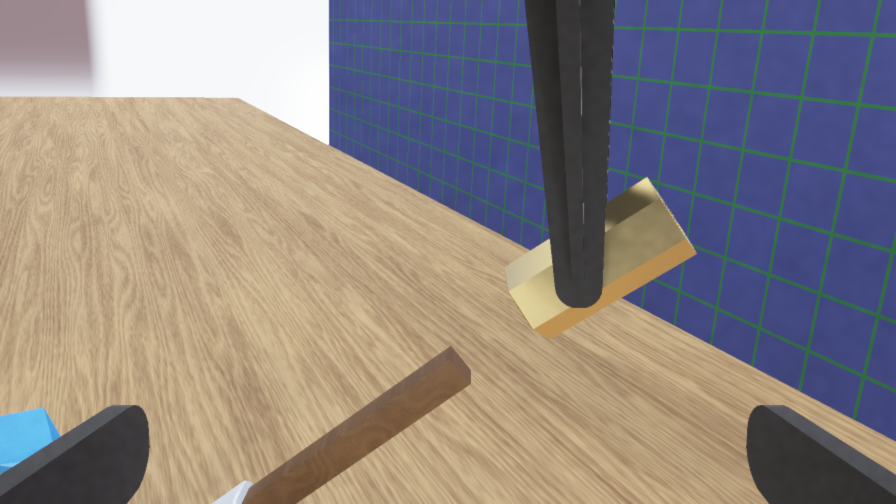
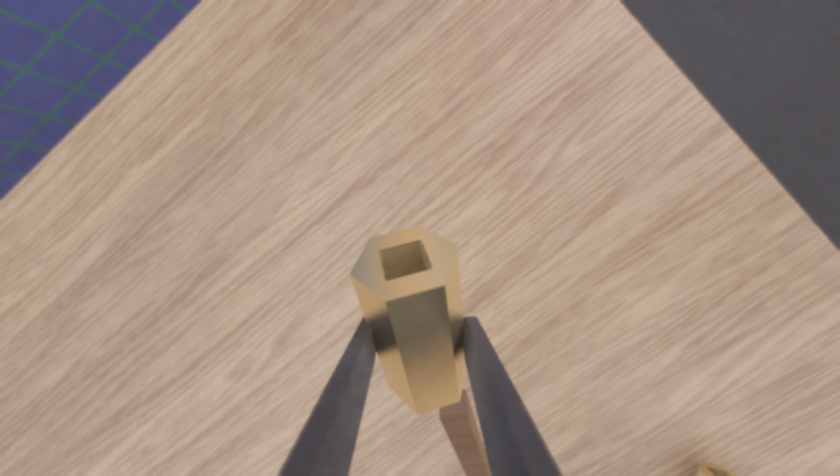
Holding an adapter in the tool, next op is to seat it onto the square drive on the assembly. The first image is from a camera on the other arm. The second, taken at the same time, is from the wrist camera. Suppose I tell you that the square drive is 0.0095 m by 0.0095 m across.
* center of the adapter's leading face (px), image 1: (526, 303)
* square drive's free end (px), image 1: (460, 364)
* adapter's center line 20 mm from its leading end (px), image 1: (589, 265)
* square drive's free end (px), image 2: (453, 404)
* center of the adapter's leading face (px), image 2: (428, 375)
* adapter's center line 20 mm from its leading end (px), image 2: (419, 331)
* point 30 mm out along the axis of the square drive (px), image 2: (434, 355)
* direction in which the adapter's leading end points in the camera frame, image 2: [0.13, 0.77, 0.63]
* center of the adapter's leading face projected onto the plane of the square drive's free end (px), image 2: (445, 413)
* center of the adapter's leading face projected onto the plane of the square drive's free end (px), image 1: (454, 353)
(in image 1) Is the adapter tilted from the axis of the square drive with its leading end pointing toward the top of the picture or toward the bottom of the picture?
up
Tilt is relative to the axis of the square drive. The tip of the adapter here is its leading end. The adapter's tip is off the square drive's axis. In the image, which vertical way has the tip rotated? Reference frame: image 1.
Up
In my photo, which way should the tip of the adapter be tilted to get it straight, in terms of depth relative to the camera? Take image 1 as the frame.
Toward the camera
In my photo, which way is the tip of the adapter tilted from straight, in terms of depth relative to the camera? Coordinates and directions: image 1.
Away from the camera
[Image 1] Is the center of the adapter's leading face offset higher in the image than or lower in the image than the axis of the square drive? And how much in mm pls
3 mm higher
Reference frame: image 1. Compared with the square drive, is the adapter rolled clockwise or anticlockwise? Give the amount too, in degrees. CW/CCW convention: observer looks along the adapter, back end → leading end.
14° anticlockwise
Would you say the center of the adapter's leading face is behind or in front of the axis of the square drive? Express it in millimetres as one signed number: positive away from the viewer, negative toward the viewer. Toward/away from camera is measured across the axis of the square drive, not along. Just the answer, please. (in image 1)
2
